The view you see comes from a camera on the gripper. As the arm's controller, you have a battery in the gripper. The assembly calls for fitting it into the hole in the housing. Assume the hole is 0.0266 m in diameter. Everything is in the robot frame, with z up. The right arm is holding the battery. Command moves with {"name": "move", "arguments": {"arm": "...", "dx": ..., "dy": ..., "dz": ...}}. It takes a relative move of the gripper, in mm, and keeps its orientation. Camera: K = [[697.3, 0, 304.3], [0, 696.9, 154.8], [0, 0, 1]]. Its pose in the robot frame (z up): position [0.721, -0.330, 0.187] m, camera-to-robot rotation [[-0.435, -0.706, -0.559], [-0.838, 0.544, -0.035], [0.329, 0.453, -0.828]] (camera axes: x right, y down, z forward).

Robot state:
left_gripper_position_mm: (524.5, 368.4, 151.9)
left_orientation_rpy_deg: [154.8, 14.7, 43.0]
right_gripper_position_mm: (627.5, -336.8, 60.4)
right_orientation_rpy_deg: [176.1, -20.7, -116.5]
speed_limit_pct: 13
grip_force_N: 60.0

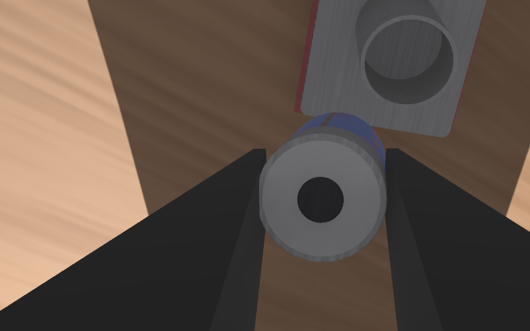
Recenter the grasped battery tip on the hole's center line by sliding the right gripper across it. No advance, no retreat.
{"name": "move", "arguments": {"arm": "right", "dx": 5.3, "dy": -26.2, "dz": 6.8}}

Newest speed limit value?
13%
